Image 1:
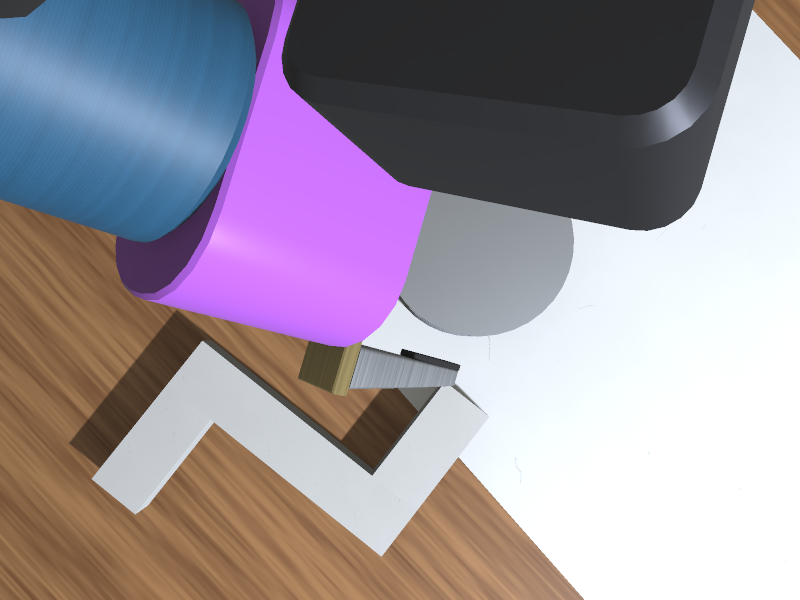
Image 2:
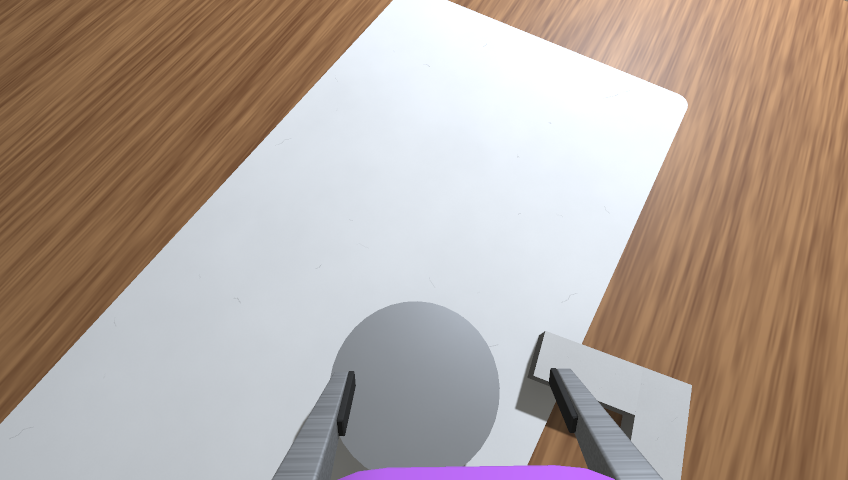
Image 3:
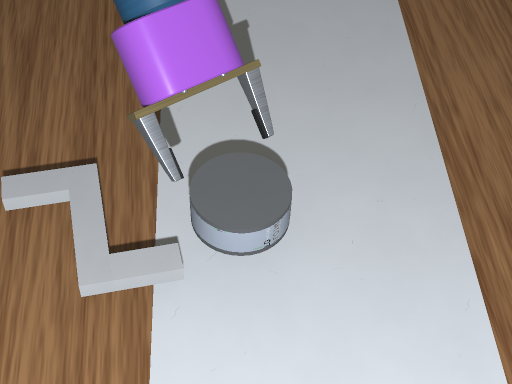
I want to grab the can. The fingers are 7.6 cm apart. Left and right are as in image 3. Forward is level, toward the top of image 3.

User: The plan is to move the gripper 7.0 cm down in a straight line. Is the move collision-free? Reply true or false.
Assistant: false
